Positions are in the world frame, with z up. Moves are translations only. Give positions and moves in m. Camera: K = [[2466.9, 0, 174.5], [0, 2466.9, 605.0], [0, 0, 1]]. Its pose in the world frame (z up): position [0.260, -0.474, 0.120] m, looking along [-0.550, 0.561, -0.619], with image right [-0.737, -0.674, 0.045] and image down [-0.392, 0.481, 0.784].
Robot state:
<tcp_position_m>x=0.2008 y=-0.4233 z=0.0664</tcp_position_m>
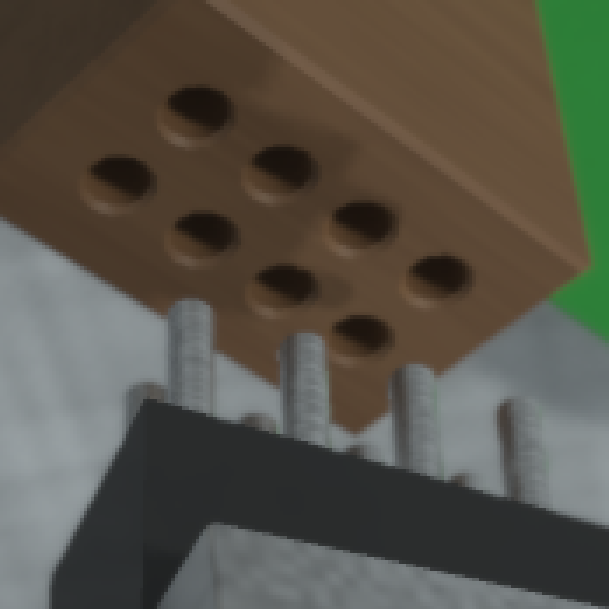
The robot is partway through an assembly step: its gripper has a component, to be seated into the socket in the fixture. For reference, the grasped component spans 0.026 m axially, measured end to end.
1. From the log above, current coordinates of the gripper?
x=0.2008 y=-0.4233 z=0.0664
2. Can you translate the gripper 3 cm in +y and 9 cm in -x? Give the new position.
x=0.1108 y=-0.3933 z=0.0664
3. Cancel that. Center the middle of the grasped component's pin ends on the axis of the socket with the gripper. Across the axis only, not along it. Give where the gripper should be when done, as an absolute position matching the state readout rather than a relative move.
x=0.2026 y=-0.4230 z=0.0664
